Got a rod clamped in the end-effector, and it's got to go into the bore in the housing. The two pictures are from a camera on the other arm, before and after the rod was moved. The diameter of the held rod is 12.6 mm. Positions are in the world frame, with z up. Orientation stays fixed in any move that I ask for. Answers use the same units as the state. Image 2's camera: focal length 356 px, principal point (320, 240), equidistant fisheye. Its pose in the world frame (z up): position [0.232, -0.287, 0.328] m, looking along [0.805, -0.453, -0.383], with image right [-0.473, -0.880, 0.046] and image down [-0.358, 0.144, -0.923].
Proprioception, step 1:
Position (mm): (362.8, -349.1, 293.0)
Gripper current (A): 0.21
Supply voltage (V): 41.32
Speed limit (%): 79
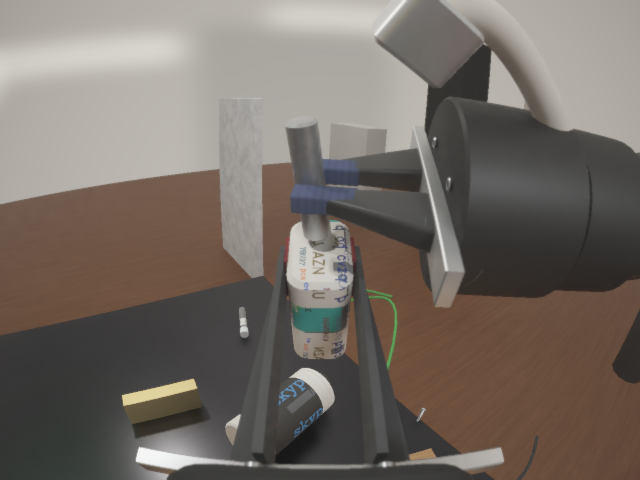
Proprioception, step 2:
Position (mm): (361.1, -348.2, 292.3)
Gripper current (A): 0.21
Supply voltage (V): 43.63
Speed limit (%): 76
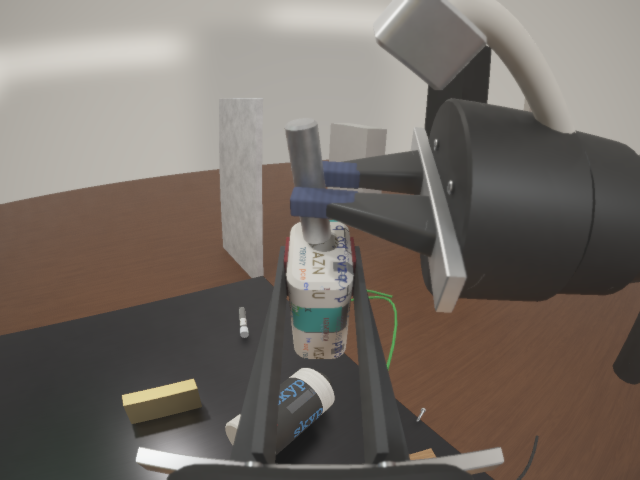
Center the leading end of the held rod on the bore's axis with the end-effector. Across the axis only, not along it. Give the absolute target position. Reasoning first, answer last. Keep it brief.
Now at (361.1, -348.2, 292.3)
Move by (-1.7, -2.5, 0.0)
x: 361.1 - 1.7 = 359.4
y: -348.2 - 2.5 = -350.7
z: 292.3 + 0.0 = 292.3
Answer: (359.4, -350.7, 292.3)

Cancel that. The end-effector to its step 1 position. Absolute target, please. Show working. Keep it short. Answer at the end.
Now at (361.1, -348.2, 292.3)
Move by (1.7, -0.9, 0.7)
x: 361.1 + 1.7 = 362.8
y: -348.2 - 0.9 = -349.1
z: 292.3 + 0.7 = 293.0
Answer: (362.8, -349.1, 293.0)

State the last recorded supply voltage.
43.63 V
